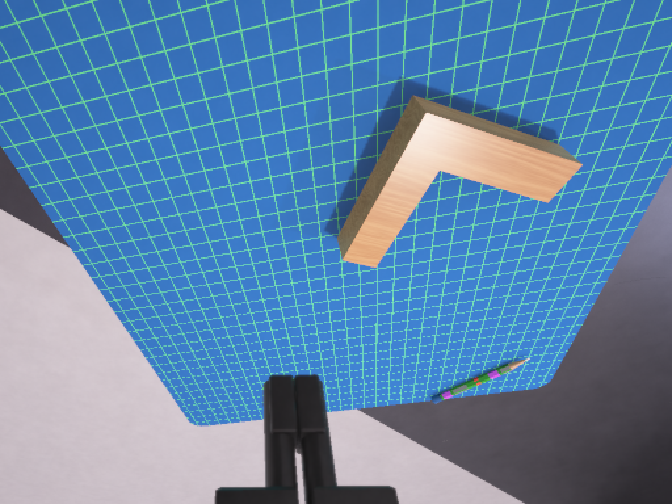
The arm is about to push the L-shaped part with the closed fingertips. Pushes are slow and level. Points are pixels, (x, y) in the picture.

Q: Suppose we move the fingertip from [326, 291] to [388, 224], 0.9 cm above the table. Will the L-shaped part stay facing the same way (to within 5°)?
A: Yes.
